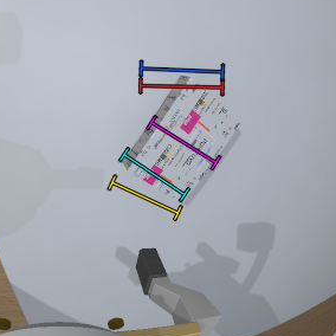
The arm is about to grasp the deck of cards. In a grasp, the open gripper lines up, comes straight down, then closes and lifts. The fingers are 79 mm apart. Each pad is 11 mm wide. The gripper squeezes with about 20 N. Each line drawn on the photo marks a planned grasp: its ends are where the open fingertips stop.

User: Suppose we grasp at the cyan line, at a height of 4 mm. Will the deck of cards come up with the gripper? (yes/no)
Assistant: yes
